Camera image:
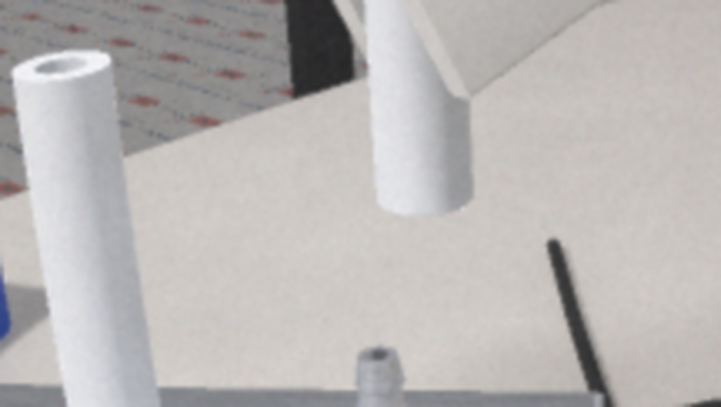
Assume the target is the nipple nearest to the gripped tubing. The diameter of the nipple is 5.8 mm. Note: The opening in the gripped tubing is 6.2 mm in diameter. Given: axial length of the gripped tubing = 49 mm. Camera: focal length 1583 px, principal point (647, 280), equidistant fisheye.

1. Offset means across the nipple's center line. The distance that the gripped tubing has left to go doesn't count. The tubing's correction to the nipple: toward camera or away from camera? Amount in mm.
Toward camera, 8.3 mm.

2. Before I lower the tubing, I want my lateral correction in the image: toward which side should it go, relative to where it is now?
The left.
